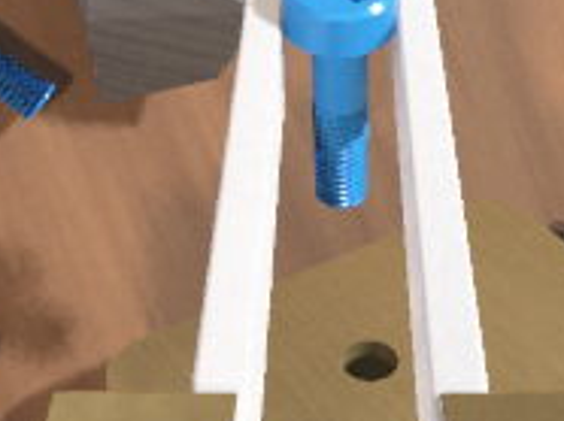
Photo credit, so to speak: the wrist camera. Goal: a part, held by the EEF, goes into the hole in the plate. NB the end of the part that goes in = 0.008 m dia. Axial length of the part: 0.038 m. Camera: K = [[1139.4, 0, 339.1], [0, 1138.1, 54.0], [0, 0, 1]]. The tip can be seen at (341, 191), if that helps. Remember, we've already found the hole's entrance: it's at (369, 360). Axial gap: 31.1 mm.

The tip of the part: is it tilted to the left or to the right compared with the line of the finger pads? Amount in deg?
0 deg

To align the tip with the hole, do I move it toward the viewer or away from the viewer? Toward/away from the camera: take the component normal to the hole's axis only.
toward

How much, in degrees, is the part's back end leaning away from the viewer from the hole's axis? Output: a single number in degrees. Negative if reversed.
-10

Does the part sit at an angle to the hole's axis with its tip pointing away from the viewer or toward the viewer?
away

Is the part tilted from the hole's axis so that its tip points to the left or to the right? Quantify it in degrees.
0 deg

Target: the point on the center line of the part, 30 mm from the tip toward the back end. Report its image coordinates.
(339, 31)

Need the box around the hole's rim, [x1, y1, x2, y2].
[341, 340, 398, 381]

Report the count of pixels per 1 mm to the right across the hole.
6.2

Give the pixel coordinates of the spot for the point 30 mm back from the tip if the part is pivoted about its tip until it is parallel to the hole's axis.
(340, 11)

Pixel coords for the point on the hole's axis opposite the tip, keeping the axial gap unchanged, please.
(372, 202)

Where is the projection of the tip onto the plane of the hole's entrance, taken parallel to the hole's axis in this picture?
(341, 348)
